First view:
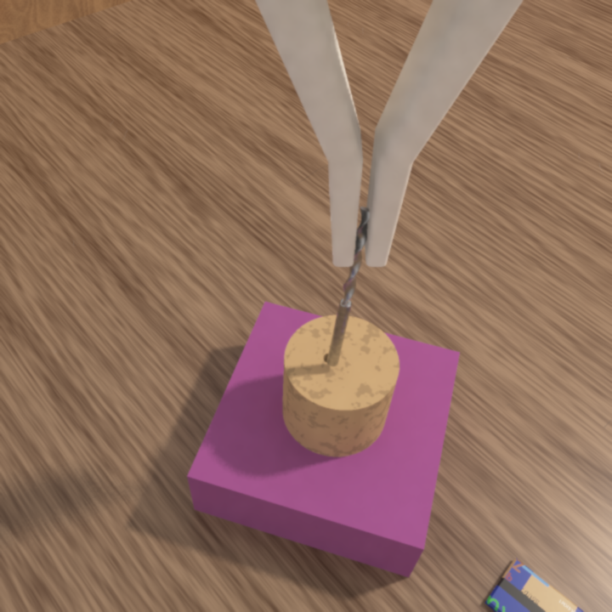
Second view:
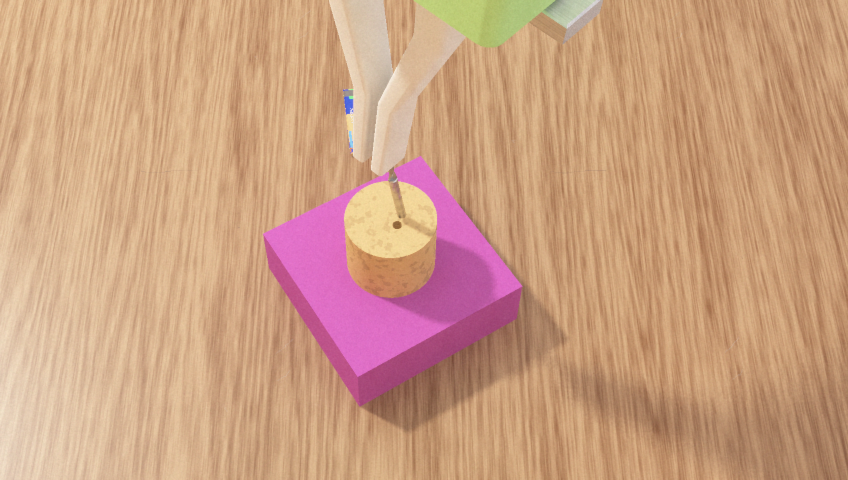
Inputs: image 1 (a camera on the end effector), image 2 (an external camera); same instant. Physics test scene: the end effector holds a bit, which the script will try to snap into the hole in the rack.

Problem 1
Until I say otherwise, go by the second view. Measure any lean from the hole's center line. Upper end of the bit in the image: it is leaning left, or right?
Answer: left
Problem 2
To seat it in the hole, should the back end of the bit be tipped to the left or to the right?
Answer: right
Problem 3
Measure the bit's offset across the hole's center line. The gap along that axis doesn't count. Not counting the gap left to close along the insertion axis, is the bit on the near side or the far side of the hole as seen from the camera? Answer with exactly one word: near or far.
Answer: far
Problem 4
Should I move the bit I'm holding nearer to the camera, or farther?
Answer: I should move it nearer.
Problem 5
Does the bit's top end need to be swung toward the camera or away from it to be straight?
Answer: The top end needs to be swung away from the camera.
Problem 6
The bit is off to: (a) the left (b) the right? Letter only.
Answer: b
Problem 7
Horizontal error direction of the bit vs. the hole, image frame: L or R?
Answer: R
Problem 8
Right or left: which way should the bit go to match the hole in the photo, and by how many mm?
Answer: Left, 1.5 mm
